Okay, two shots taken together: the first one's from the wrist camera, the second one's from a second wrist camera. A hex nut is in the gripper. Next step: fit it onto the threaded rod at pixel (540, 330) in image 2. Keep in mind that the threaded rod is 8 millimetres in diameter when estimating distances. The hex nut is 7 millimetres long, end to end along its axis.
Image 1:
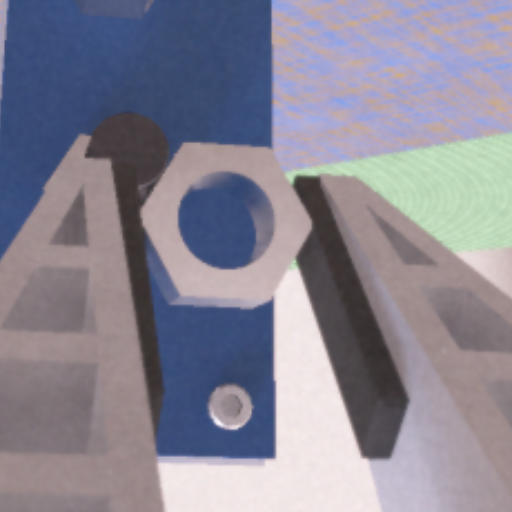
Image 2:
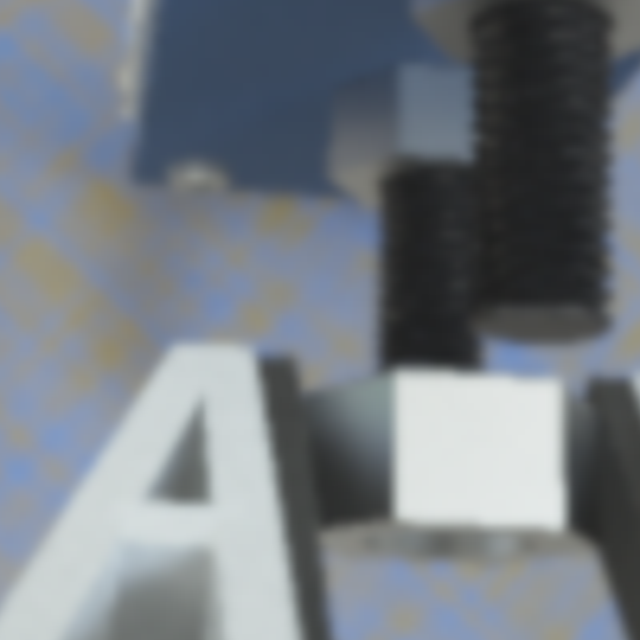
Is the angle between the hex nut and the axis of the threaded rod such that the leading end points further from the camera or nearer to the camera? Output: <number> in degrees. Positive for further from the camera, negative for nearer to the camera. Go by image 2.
2

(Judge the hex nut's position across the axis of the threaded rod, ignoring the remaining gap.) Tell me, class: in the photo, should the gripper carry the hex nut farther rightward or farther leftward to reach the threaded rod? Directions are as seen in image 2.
It should carry it farther rightward.

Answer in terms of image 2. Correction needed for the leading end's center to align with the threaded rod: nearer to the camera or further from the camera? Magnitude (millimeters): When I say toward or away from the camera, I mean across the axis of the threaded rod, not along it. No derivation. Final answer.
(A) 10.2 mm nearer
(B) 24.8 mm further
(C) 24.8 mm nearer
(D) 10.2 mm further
D

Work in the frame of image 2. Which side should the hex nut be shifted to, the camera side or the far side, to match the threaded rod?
The far side, 10.2 mm.
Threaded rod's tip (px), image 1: (129, 149)
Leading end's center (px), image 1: (210, 233)
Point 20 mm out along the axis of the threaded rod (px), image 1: (162, 80)
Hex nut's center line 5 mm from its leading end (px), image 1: (222, 223)
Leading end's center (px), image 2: (449, 401)
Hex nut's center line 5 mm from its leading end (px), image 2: (448, 505)
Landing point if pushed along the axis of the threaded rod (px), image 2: (451, 281)
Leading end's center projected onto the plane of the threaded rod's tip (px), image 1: (198, 245)
